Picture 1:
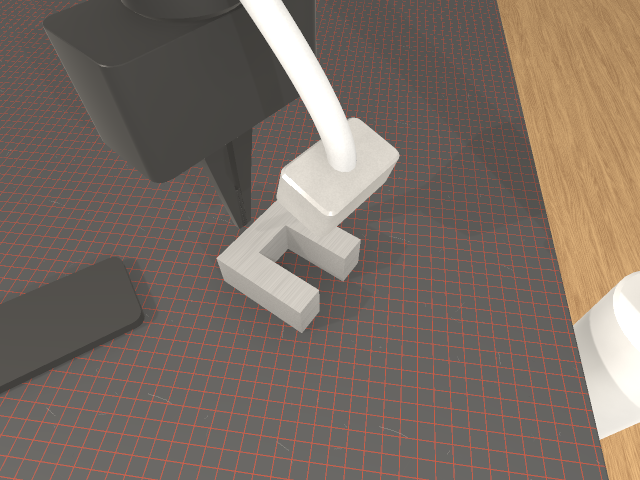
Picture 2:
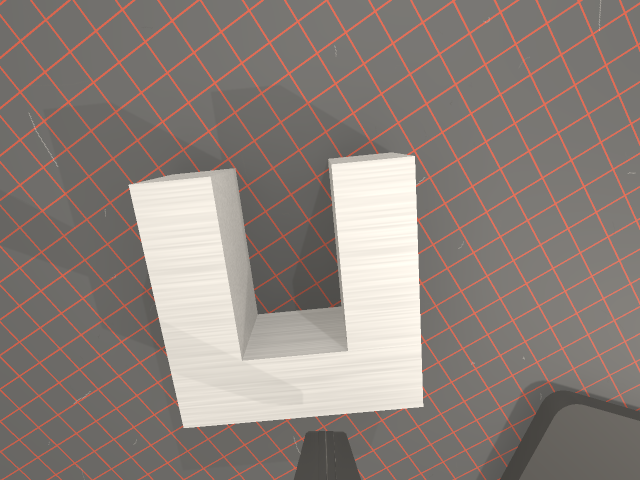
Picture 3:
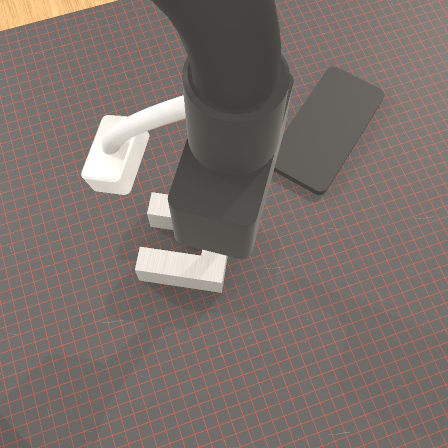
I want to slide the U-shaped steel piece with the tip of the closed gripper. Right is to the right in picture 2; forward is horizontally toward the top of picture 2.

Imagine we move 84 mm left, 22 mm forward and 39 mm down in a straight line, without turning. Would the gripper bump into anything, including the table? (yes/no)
yes
